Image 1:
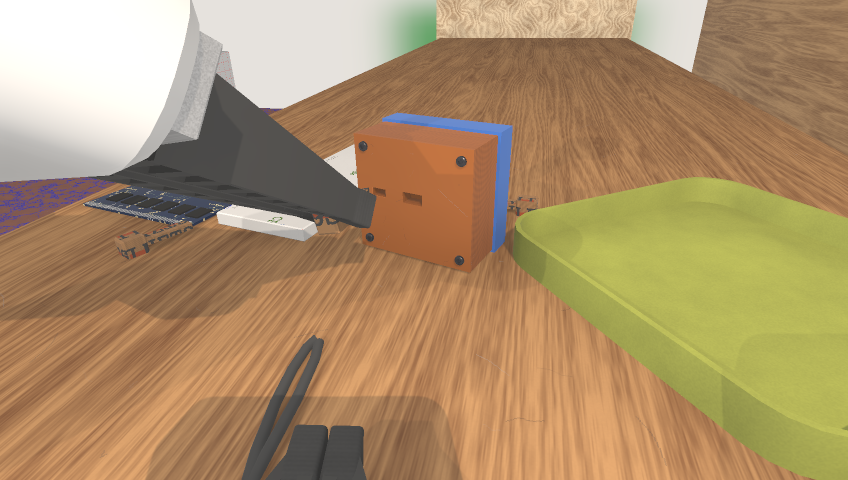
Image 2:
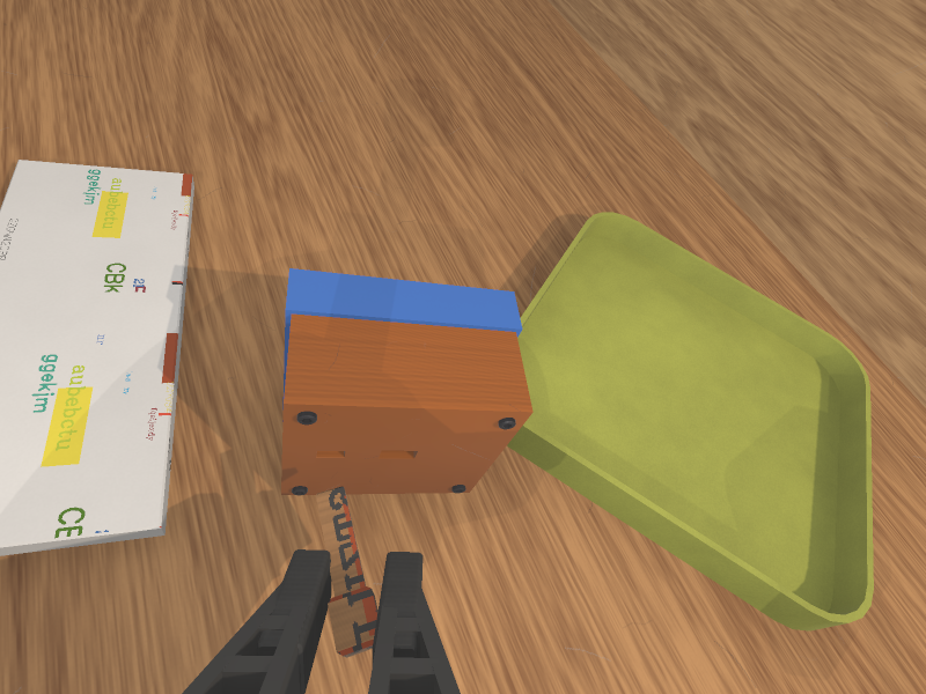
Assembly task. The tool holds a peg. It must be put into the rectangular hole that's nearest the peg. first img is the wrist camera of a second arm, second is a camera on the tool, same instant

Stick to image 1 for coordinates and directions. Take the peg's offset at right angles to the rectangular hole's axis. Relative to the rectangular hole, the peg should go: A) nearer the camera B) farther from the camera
B
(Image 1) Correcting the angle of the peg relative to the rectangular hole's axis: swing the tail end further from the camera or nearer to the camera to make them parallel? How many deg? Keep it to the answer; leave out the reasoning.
11 degrees further
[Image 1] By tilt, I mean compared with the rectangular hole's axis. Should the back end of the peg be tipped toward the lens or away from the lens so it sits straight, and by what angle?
Away from the lens, 11°
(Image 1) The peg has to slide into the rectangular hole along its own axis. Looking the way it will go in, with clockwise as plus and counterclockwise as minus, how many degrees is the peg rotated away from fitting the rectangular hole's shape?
-13°
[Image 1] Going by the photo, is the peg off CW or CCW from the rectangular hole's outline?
It's off 13° CCW.
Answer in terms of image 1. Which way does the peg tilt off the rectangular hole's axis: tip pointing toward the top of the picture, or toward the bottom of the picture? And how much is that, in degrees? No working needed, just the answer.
6 degrees up
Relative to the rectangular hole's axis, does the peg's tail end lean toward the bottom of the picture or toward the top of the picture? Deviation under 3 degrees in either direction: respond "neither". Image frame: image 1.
Down
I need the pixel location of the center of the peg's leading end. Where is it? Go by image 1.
(363, 191)
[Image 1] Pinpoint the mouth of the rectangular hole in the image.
(379, 192)
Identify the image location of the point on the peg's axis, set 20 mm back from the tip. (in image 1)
(344, 207)
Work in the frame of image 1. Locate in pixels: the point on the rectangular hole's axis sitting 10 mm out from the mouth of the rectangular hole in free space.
(367, 199)
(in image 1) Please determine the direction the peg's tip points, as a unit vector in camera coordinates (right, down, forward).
[0.30, -0.43, 0.85]
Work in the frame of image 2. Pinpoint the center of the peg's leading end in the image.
(330, 491)
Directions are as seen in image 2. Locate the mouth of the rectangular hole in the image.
(330, 454)
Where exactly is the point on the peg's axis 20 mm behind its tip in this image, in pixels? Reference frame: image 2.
(346, 570)
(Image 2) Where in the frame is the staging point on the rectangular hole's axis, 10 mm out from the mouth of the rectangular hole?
(329, 489)
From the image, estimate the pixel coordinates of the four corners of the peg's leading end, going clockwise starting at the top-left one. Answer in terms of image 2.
(315, 493), (343, 485), (345, 489), (317, 497)
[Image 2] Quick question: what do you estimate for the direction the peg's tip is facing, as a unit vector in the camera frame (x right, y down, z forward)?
[-0.31, -0.81, 0.50]
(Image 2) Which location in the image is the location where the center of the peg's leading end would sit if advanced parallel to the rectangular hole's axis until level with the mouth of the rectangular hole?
(331, 447)
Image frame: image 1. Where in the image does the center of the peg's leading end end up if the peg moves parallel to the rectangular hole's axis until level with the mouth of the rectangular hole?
(378, 183)
